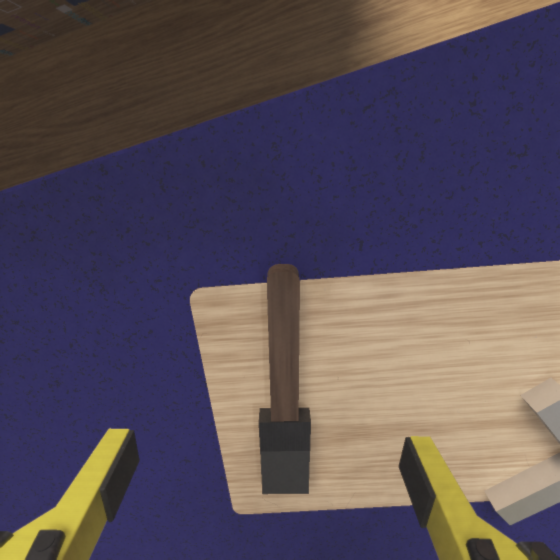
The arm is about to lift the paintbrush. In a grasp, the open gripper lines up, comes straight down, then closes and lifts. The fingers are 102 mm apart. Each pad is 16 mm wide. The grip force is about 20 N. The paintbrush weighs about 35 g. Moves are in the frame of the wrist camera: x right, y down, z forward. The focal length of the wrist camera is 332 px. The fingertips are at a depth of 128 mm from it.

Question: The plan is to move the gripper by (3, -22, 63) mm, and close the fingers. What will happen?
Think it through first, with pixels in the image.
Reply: Open fingertips: (190, 351) and (367, 356)
Their height above the table: 17 mm
Way in: clear.
Between the pads: nothing. They close 5 mm short of it.
Answer: The fingers miss it, and close on air.

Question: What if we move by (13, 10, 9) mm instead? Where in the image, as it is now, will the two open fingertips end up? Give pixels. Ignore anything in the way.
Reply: (179, 457) and (424, 462)

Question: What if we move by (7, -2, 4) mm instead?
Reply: (160, 435) and (415, 441)

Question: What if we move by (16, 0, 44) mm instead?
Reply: (204, 402) and (400, 407)

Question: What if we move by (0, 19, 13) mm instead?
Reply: (150, 473) and (390, 479)

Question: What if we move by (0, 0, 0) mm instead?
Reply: (137, 445) and (401, 451)

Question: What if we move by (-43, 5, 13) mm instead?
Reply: (48, 442) and (289, 448)

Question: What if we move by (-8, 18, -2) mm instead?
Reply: (114, 496) and (382, 501)
